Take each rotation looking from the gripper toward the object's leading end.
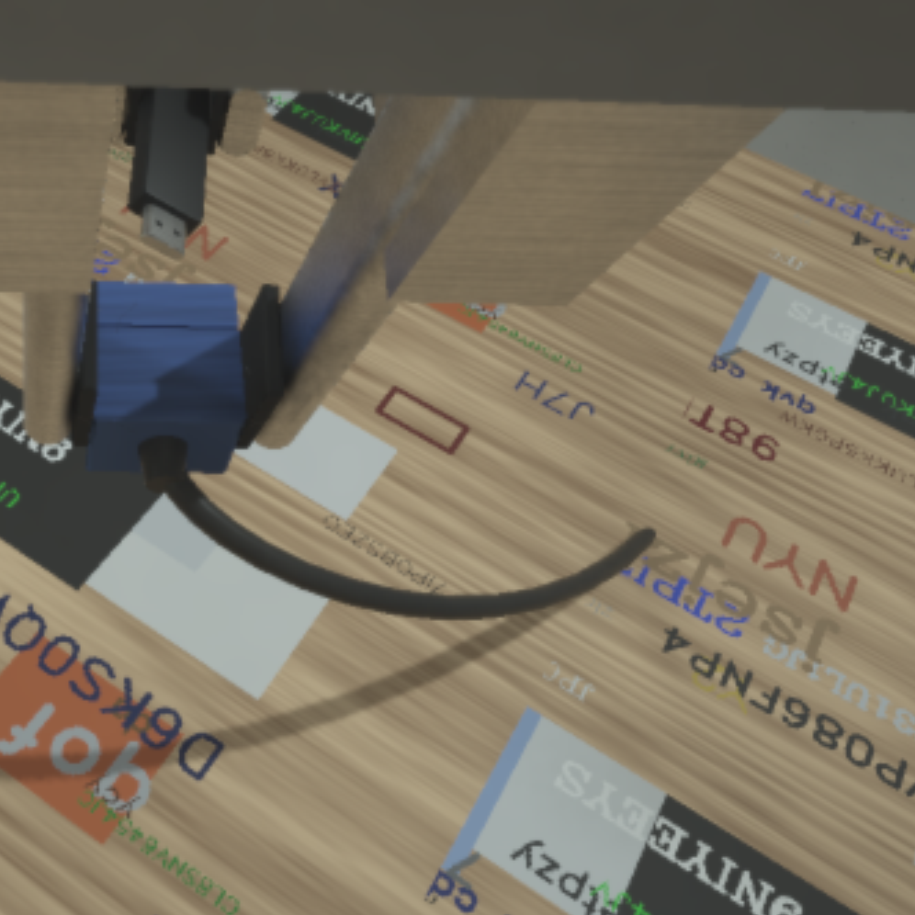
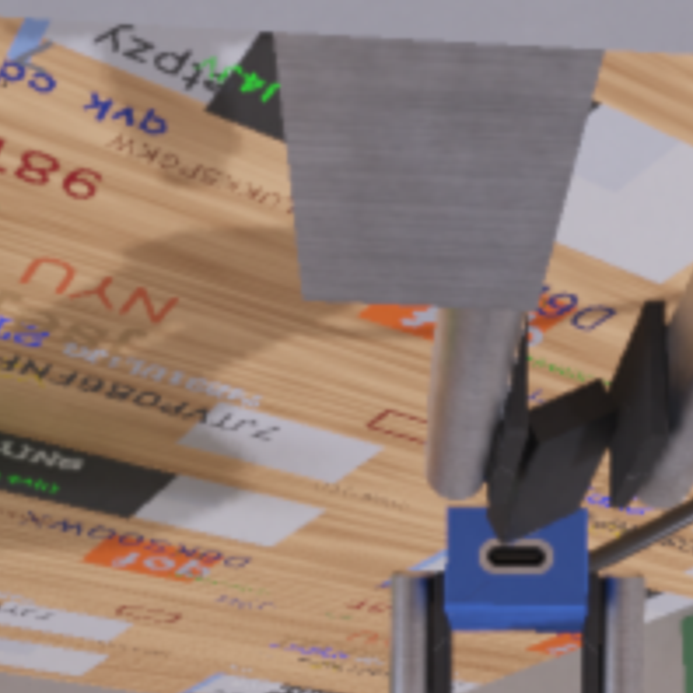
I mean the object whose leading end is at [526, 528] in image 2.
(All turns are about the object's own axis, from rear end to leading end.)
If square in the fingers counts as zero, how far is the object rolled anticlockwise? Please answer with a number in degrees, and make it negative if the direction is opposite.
28
